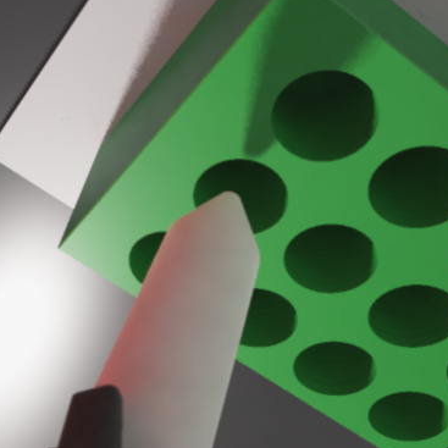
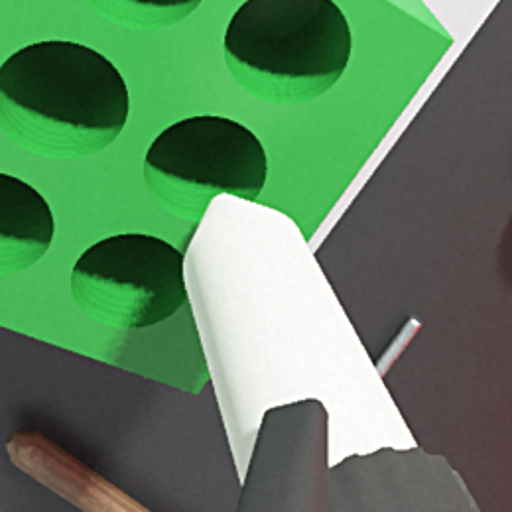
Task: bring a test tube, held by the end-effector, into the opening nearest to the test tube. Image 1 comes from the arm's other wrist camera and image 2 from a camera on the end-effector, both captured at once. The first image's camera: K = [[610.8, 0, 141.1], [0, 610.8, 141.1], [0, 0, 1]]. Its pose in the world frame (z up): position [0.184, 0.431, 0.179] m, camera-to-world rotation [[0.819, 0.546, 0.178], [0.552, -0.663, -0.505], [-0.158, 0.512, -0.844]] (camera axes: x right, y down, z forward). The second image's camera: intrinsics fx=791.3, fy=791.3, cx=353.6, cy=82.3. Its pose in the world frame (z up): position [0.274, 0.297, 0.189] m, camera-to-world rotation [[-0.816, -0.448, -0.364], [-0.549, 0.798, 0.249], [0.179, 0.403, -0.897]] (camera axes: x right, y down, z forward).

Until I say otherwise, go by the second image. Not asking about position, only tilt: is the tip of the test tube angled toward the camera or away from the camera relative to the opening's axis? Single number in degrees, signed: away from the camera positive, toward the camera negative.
2
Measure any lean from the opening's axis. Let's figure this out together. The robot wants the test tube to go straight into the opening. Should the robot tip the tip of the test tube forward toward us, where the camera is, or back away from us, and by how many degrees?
Forward toward us, 2 degrees.
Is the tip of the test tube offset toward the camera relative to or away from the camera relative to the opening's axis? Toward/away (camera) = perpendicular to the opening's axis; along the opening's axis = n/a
Away
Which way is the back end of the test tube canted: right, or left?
It's canted right.
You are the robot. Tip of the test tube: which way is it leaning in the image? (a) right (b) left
b
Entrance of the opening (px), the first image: (240, 198)
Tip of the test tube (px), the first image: (229, 200)
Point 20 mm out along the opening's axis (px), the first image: (238, 254)
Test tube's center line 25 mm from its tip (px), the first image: (202, 275)
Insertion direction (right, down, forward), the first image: [0.16, -0.51, 0.84]
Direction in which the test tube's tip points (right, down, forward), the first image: [0.33, -0.51, 0.80]
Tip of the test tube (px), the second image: (222, 206)
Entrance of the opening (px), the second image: (206, 170)
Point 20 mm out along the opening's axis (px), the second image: (207, 231)
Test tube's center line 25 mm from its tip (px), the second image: (255, 287)
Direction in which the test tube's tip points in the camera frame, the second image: [-0.35, -0.36, 0.86]
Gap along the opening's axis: 6.6 mm
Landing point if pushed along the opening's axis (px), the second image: (221, 187)
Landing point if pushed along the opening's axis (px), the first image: (230, 183)
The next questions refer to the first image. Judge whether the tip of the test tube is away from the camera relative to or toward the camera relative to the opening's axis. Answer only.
Toward
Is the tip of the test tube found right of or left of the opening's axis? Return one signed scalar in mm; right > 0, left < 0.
-2.3
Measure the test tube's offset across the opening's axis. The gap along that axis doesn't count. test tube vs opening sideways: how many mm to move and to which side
2.3 mm, right
